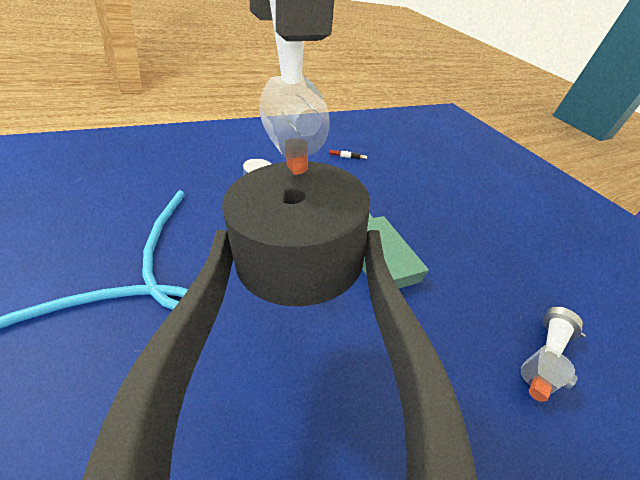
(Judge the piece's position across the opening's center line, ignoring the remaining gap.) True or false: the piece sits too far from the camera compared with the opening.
True
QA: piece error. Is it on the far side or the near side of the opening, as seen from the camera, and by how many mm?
Far side, 15 mm
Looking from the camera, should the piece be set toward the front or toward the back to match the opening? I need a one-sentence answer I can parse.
It should be set toward the front.
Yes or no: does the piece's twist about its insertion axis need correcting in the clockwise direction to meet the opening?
Yes
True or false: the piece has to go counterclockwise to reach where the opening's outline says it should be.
False.
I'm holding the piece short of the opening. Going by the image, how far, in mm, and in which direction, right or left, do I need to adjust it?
2 mm, left
